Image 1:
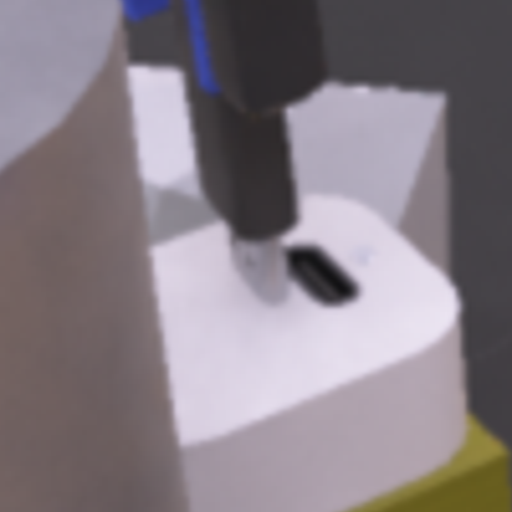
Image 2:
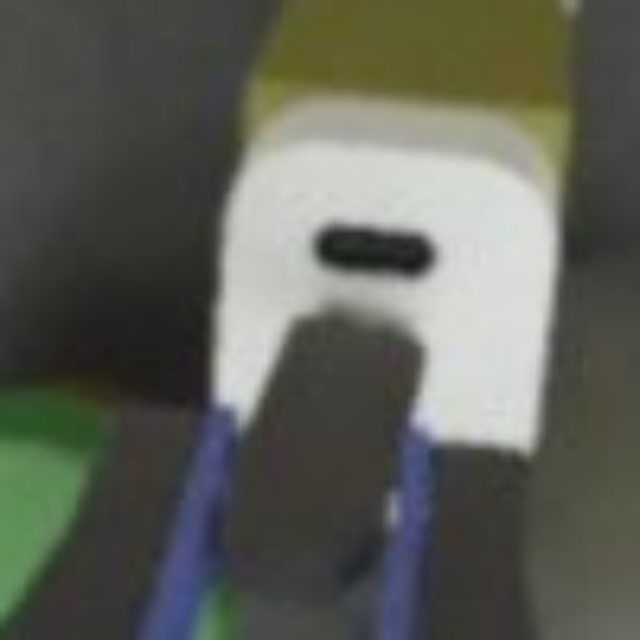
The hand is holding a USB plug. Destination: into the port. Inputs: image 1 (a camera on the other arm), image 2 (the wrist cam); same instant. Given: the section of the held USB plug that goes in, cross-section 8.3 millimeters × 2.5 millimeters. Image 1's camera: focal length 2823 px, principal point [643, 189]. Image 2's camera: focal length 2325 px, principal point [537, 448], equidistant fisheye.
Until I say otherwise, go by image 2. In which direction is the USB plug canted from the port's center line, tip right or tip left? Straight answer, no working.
Right
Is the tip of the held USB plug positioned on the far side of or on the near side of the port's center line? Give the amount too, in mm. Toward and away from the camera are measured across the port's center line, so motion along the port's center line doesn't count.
Far side, 5.0 mm
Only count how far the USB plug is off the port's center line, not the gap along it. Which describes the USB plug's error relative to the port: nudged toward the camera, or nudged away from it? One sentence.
It's nudged away from the camera.
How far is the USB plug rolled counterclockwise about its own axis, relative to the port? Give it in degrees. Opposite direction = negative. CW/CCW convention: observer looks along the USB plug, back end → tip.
-6
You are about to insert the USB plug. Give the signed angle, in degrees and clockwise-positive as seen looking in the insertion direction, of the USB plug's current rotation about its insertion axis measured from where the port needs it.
+6°
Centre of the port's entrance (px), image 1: [318, 274]
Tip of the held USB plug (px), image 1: [261, 282]
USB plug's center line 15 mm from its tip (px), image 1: [237, 122]
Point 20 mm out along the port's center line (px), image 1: [295, 67]
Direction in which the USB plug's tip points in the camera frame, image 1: [0.05, 0.84, 0.54]
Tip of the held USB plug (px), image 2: [367, 319]
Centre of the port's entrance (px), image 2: [375, 251]
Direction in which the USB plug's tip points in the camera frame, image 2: [0.06, -0.41, 0.91]
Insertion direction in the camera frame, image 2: [0.01, -0.41, 0.91]
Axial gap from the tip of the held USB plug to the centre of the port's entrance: 1.5 mm
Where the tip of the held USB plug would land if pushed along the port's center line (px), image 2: [369, 312]
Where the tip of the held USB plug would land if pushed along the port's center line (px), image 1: [263, 296]
